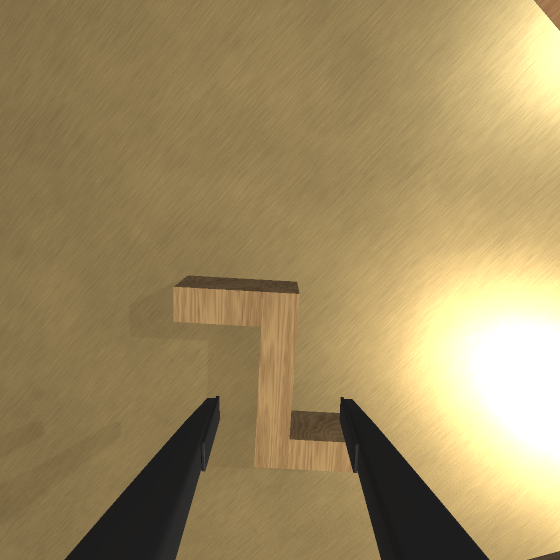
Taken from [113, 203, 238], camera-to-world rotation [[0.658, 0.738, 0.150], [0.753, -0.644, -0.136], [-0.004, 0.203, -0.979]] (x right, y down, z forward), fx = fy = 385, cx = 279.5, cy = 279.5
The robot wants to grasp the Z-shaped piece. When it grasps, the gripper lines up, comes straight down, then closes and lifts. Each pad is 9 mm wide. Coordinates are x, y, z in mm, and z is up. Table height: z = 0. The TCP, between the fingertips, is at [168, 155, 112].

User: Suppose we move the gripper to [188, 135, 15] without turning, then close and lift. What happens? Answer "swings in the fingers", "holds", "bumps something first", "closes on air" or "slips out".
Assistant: holds

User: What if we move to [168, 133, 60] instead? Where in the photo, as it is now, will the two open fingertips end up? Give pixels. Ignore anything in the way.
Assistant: [204, 379] and [290, 379]

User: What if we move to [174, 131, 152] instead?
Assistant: [146, 555] and [307, 556]
